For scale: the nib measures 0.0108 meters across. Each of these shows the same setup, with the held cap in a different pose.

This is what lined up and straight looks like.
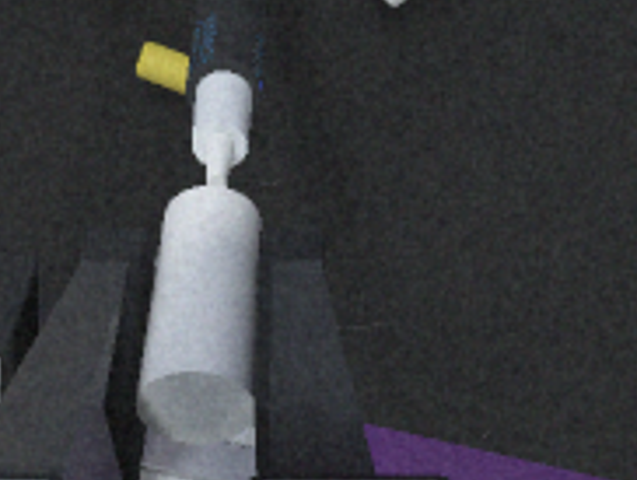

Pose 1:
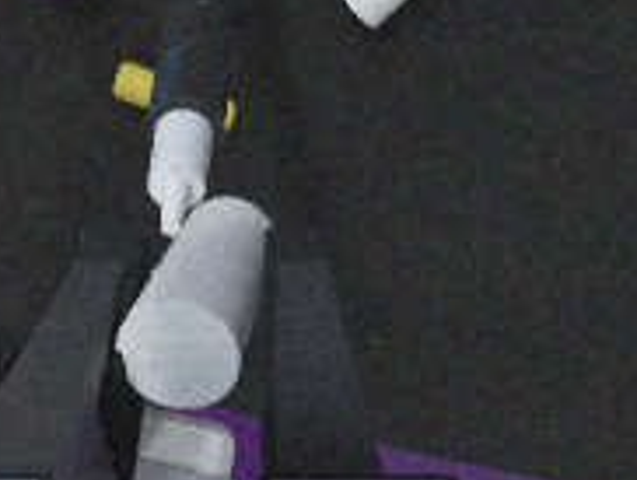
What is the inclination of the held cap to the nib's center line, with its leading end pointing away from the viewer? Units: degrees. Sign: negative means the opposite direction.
18
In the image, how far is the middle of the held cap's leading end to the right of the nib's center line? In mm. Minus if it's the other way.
9.7
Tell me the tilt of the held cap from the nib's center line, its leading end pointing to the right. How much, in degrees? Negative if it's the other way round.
9
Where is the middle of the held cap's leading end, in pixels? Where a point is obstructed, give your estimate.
(229, 241)

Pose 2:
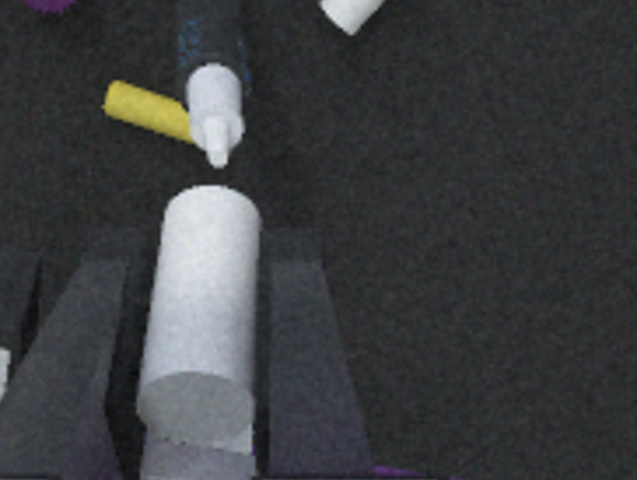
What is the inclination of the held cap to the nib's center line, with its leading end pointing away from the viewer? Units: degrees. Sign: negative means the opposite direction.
-5
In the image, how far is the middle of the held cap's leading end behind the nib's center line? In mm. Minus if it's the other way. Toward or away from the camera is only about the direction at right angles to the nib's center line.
0.9
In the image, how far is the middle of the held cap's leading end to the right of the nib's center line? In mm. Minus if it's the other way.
-1.6
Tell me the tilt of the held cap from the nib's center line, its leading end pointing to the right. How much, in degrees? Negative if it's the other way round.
5
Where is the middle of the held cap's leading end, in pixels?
(212, 222)
